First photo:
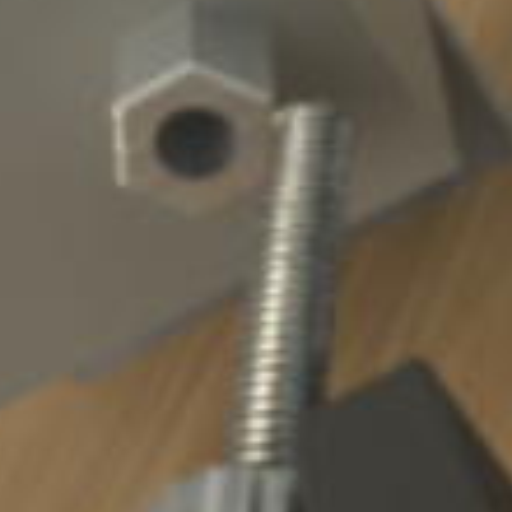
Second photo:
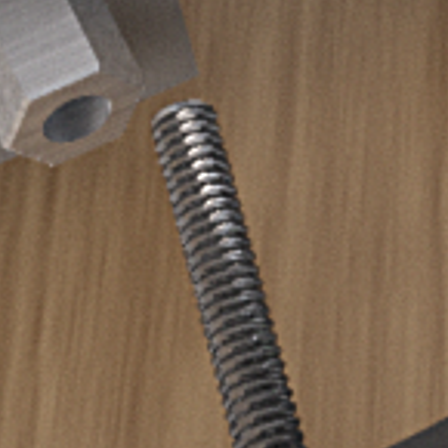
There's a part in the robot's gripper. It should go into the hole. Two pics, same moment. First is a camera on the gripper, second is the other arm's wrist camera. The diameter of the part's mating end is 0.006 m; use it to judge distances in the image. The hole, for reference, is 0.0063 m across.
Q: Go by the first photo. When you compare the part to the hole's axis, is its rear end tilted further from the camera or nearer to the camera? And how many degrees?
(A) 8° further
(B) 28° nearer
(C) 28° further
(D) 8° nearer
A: A

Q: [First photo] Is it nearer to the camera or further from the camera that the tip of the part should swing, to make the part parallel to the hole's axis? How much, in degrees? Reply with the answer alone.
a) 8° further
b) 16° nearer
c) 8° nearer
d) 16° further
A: a

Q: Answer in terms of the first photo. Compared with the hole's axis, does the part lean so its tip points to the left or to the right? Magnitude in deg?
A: 7° right

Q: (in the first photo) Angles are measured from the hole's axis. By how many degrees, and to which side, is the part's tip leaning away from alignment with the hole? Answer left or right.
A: 7 degrees, right

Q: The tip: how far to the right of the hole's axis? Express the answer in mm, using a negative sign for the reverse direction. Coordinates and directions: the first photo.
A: 8.4

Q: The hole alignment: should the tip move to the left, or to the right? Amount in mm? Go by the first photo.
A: 8.4 mm left

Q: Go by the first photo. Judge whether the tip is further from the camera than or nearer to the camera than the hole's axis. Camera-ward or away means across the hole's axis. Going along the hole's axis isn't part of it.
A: Nearer
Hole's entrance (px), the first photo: (195, 144)
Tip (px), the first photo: (311, 131)
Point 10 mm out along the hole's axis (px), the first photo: (195, 216)
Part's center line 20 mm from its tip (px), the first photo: (287, 325)
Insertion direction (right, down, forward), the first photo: [0.04, -0.43, 0.90]
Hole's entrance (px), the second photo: (76, 119)
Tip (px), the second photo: (182, 116)
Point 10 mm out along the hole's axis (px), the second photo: (120, 208)
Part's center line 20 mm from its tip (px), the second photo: (236, 320)
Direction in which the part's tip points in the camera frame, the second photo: [-0.28, -0.83, 0.49]
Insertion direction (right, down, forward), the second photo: [-0.45, -0.74, 0.51]
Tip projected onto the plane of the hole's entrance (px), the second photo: (170, 93)
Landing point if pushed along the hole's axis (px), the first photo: (309, 113)

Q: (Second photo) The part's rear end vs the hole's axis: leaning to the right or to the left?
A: Left

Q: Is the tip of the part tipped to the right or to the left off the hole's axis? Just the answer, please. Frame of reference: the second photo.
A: Right

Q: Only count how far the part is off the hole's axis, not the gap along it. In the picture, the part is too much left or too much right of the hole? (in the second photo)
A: Too much right

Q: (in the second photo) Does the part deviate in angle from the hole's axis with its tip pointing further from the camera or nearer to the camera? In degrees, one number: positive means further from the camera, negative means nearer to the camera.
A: -3

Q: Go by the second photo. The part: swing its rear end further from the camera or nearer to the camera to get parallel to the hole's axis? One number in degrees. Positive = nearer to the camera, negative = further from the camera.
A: 3
